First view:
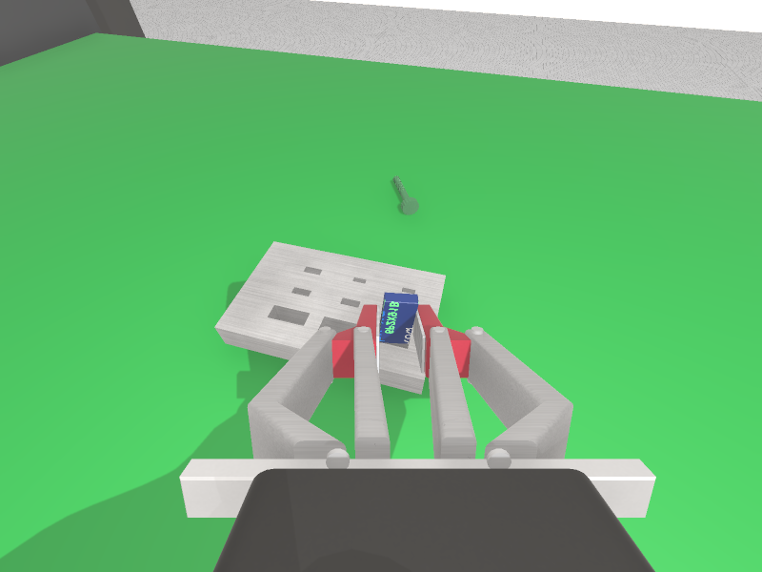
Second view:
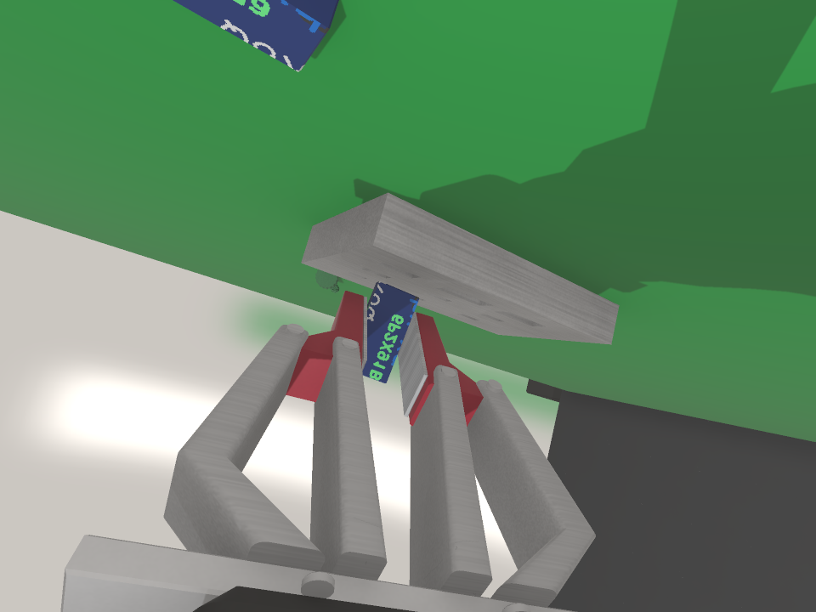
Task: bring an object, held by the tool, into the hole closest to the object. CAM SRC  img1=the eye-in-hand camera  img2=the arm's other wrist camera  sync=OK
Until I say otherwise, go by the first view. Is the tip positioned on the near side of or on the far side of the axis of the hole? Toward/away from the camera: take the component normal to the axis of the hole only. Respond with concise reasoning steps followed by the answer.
The first view: tip at (393, 338), hole at (394, 340)
The second view: tip at (398, 289), hole at (398, 270)
Let g be the gap along the axis, d the offset away from the first view's camera, and s the offset to the right in the first view
s ≈ -0.8 mm
In the first view it looks 0.7 mm out along the axis: 0.52 g + 0.86 d = 0.7
In the second view it looks 6.6 mm out along the axis: 0.98 g + 0.2 d - 0.06 s = 6.6
Solving: g = 7.4 mm, d = -3.7 mm
So: near side
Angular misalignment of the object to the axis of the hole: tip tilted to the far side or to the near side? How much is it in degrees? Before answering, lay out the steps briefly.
Tip at (393, 338)
30 mm back along its center line: (400, 301)
If it were straight, that would be at (394, 304)
The difference has a component of 3.8 px to the far side
At about 1.71 px/mm, that's 3.8 / 1.71 = 2.2 mm
Its back end leans asin(2.2 / 30) = 4° that way, so its tip points to the near side
So: 4° to the near side
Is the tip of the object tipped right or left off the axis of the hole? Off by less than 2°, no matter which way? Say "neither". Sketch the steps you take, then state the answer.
Tip at (393, 338)
30 mm back along its center line: (400, 301)
If it were straight, that would be at (394, 304)
The difference has a component of 5.8 px right
At about 2.15 px/mm, that's 5.8 / 2.15 = 2.7 mm
Its back end leans asin(2.7 / 30) = 5° that way, so its tip points left
So: left
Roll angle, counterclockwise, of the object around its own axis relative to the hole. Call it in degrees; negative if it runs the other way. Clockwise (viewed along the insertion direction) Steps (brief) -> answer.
Across its tip, its midline runs from (378, 338) to (407, 339)
Matched to the hole, that would run from (378, 334) to (407, 342)
So it's rolled about 15° counterclockwise
So: 15
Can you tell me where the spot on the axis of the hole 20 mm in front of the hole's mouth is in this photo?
(395, 319)
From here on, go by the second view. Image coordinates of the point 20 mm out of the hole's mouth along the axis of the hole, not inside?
(383, 322)
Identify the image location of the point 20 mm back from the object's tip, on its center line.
(377, 341)
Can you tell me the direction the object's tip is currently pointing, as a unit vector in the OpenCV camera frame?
[0.36, -0.93, 0.10]
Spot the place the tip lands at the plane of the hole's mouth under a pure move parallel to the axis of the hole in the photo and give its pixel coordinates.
(403, 270)
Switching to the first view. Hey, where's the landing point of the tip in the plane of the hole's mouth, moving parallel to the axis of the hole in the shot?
(392, 345)
